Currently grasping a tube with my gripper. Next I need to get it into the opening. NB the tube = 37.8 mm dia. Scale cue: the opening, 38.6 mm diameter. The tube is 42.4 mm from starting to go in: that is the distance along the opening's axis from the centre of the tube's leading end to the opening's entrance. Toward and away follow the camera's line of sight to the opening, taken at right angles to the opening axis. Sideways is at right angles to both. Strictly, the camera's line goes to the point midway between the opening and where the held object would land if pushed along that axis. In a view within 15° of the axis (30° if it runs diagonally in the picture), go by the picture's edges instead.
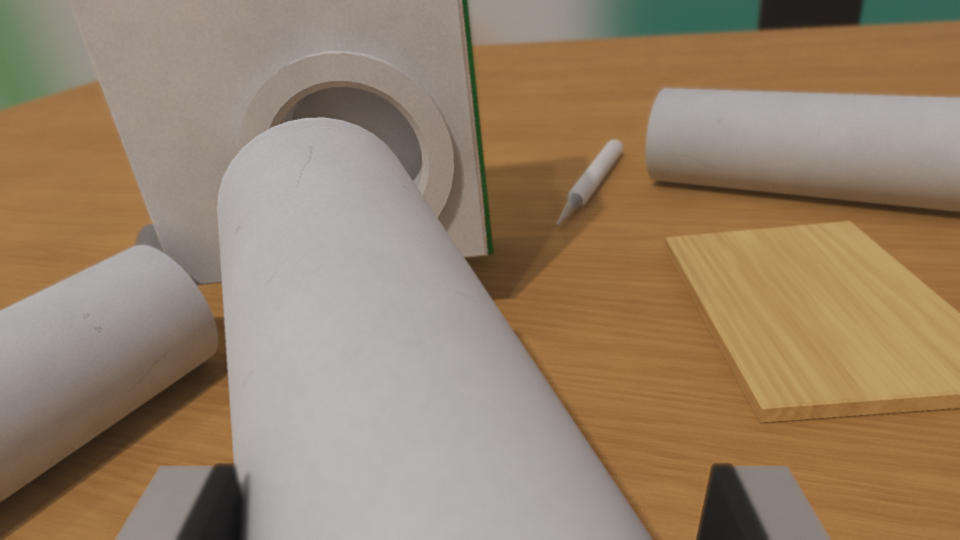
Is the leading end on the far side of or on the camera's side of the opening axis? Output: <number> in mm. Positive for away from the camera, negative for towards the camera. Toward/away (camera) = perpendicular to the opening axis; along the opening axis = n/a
-4.7
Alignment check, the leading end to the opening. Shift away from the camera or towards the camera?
Away
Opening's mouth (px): (347, 163)
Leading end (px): (318, 210)
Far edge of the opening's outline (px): (320, 223)
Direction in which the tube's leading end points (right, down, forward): [-0.34, -0.51, 0.79]
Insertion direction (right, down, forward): [-0.03, -0.49, 0.87]
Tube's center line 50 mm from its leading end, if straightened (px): (249, 356)
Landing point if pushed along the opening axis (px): (349, 145)
